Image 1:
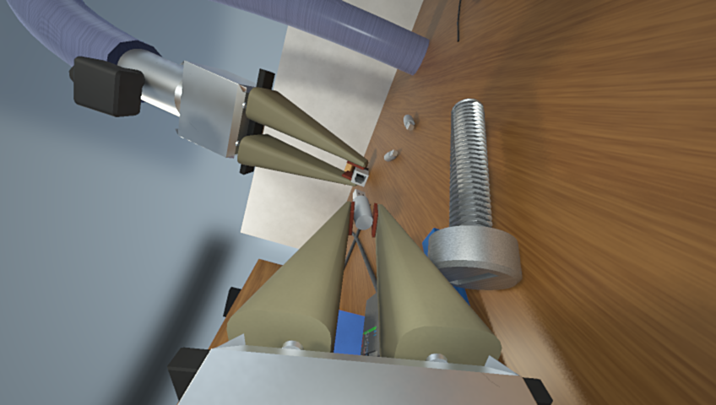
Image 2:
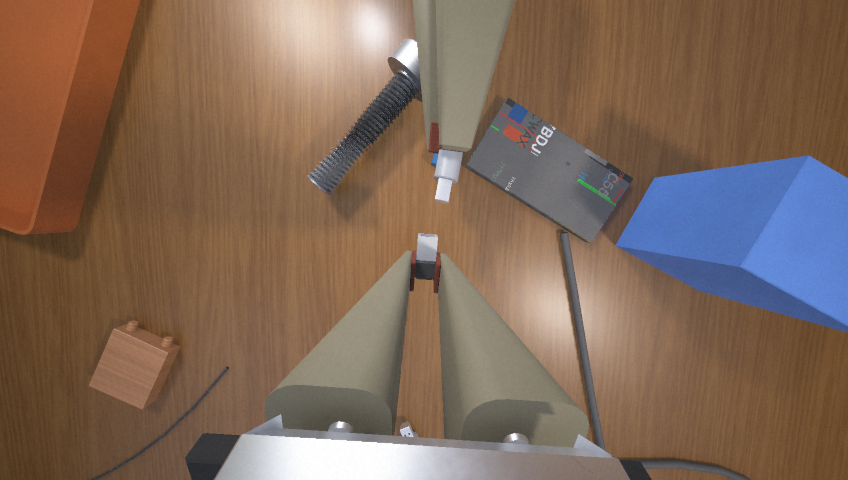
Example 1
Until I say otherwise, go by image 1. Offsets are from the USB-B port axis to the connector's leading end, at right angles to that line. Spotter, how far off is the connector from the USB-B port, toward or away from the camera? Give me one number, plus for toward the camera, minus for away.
-6 mm

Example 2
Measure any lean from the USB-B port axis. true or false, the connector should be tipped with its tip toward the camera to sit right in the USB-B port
false

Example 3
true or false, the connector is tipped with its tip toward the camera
true

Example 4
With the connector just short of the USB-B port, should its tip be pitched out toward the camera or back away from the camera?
Back away from the camera

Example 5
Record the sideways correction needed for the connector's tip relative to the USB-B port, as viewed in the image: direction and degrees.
Right, 9°

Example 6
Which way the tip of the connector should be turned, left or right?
It should be turned to the right.
